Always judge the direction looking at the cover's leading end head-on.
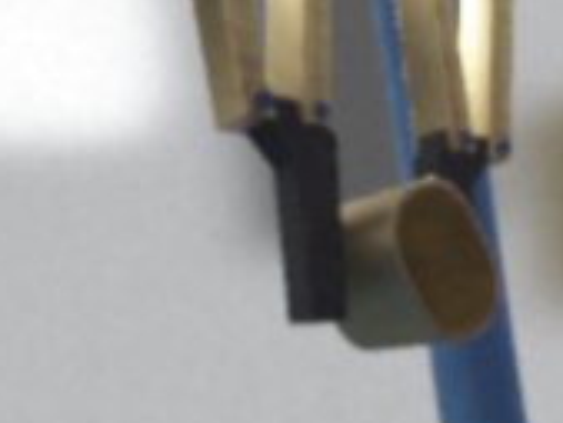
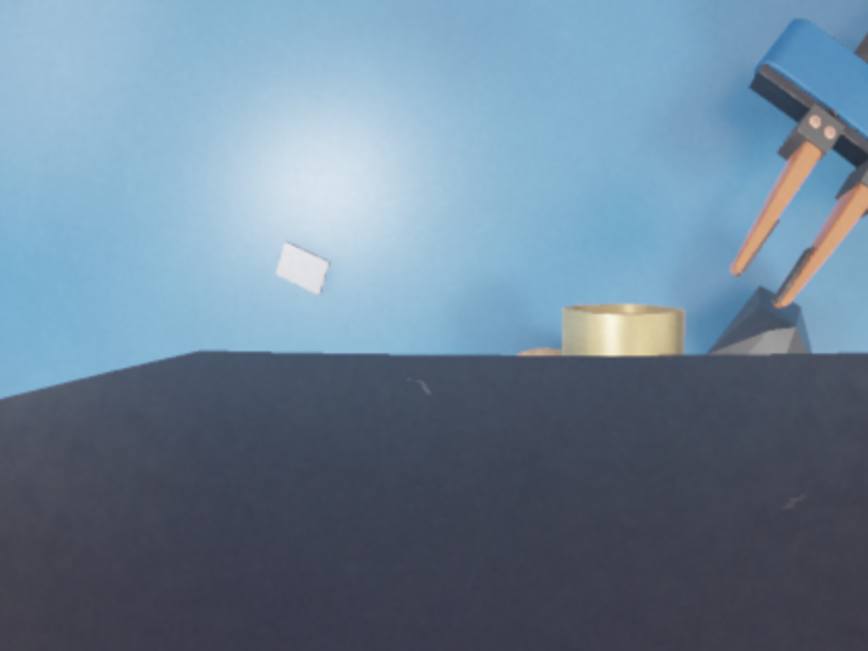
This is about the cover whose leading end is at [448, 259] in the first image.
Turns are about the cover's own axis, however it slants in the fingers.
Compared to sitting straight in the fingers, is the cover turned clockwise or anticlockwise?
Anticlockwise
